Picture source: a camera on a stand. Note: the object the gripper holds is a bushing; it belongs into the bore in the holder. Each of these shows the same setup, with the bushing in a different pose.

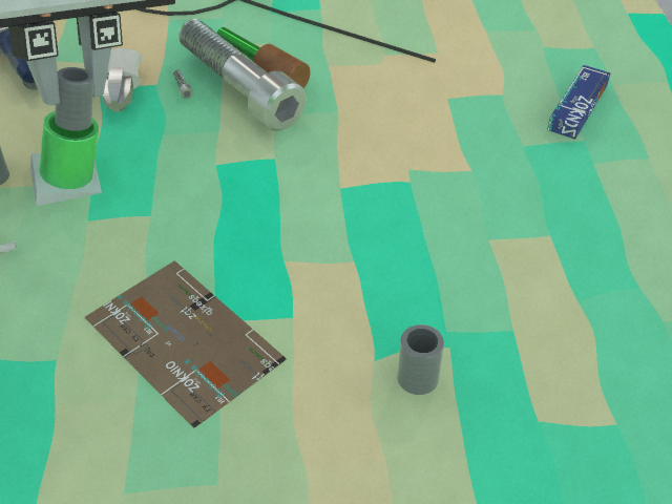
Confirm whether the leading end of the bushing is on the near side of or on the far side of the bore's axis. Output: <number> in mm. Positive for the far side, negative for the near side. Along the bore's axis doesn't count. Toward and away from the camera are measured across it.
1
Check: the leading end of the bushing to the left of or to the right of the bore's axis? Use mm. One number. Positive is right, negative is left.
1

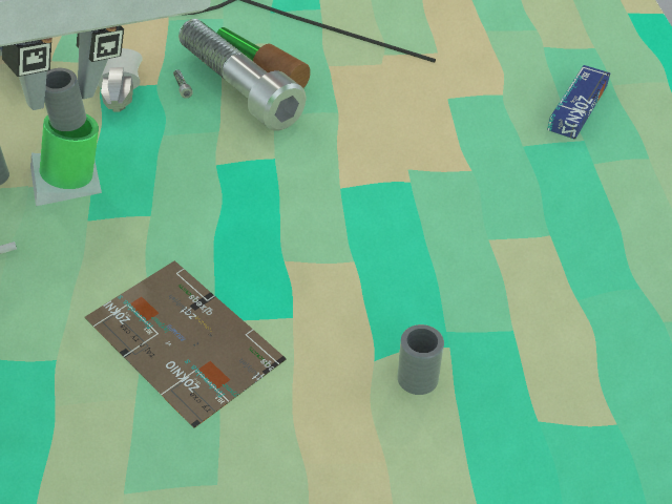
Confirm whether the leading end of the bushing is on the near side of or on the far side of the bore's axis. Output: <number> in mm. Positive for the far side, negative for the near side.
1
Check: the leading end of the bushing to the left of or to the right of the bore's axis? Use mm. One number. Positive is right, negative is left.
-2

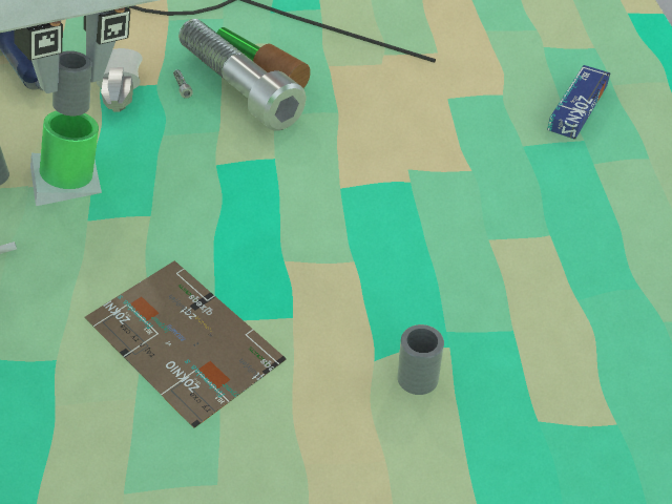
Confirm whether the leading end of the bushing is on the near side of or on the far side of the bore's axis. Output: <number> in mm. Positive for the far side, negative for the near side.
2
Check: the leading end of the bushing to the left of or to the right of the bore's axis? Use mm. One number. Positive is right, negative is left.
-1

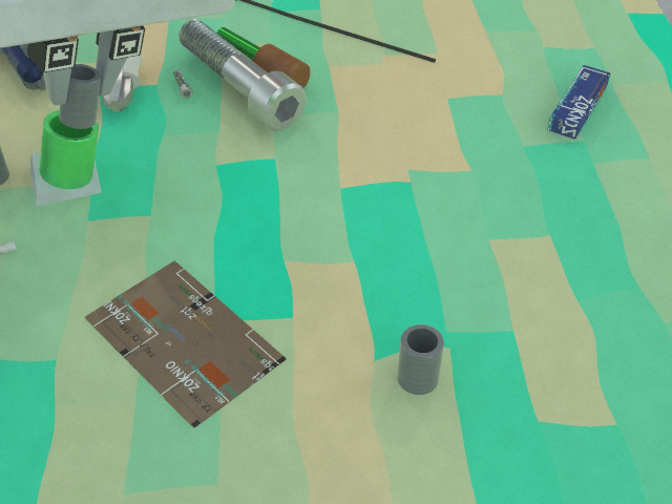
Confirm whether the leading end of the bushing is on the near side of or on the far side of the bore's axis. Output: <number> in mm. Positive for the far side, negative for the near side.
-5
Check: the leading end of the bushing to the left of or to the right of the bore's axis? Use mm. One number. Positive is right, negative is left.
3

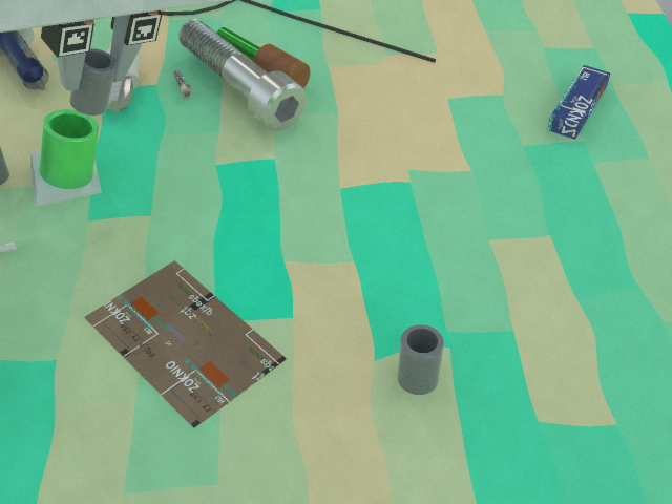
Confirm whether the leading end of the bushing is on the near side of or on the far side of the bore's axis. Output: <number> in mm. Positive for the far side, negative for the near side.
-12
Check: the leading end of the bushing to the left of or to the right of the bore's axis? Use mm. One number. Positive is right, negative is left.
7

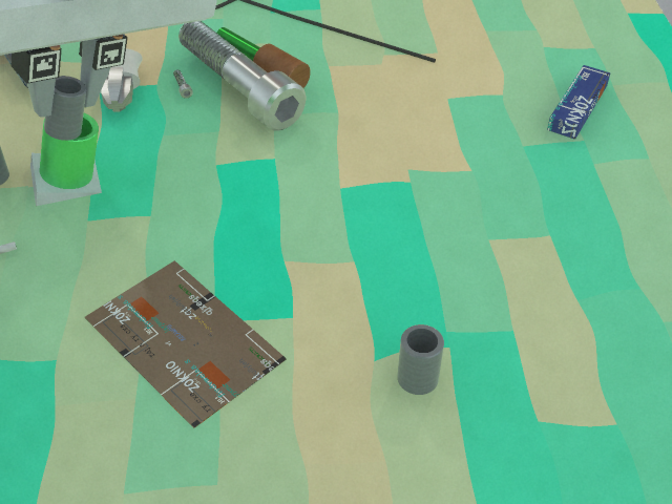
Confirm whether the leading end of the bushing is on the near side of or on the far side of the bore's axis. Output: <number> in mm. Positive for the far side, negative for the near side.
-5
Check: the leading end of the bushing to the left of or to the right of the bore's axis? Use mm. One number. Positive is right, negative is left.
-4

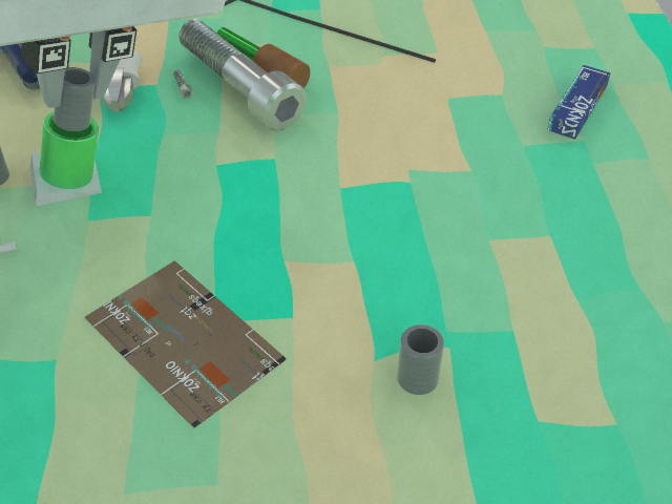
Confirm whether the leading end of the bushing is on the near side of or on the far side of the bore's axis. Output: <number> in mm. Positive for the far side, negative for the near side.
0
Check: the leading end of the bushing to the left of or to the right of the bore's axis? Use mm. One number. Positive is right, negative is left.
0

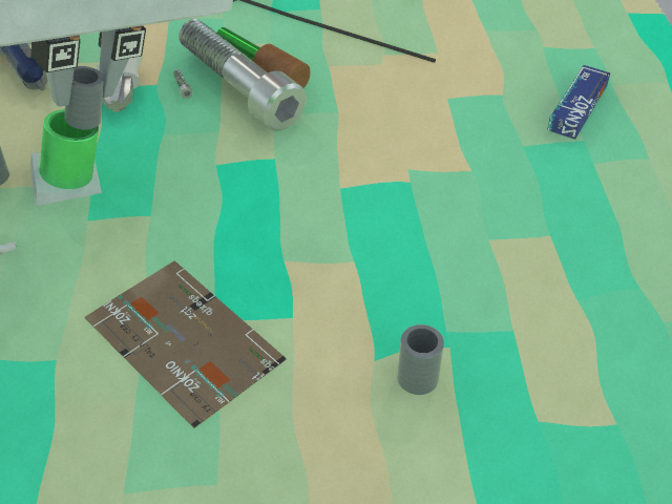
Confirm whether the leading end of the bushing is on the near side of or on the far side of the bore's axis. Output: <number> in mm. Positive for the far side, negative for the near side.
4
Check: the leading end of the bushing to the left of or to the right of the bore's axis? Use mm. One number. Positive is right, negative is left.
6
